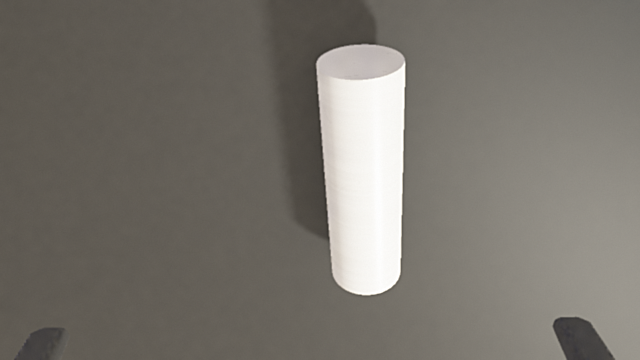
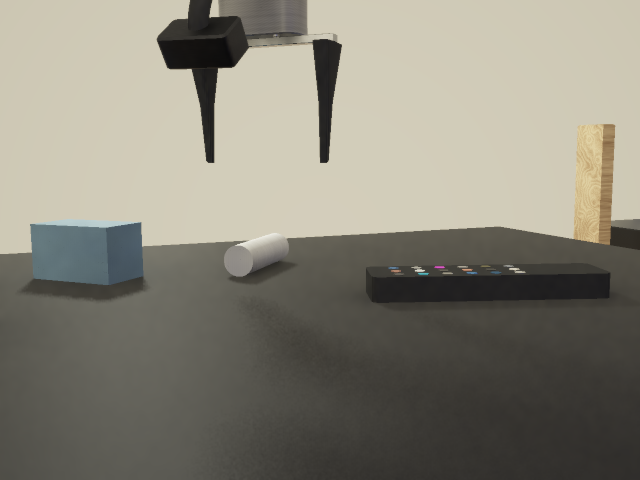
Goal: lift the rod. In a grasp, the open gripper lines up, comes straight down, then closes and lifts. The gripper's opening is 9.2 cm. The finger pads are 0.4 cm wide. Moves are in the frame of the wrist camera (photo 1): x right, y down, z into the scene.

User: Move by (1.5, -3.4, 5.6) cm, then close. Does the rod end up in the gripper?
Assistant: No.
